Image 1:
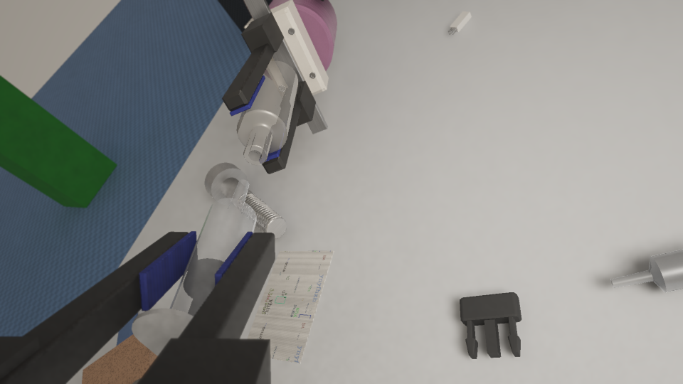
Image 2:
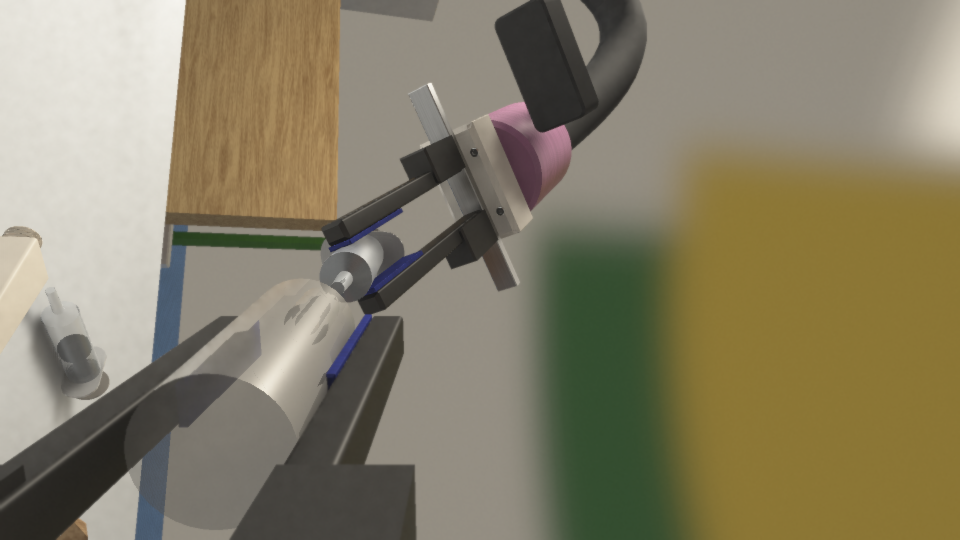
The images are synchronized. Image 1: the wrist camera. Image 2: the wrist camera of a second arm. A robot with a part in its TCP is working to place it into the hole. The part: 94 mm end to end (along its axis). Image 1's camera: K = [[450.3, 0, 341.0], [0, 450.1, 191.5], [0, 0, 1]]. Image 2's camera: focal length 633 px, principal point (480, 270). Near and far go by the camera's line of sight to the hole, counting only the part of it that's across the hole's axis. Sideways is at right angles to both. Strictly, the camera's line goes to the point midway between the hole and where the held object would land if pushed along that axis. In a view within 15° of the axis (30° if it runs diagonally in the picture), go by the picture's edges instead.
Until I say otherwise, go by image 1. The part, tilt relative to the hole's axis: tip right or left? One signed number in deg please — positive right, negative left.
1

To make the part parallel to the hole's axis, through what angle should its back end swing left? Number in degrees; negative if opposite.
-1

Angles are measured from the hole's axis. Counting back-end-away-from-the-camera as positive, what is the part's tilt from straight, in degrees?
2 degrees

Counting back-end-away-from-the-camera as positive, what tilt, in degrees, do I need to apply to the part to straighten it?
-2 degrees
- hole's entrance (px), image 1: (255, 155)
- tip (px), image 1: (243, 183)
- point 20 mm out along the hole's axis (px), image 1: (247, 180)
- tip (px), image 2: (337, 288)
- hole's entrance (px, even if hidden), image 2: (319, 306)
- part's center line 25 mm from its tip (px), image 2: (347, 275)
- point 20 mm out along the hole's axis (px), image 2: (331, 289)
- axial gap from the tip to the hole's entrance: 24 mm
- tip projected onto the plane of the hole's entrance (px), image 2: (324, 307)
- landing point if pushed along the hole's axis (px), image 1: (252, 154)

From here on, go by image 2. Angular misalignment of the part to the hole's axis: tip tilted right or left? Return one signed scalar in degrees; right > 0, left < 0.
1

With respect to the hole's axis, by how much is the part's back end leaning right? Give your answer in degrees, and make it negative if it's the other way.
-1
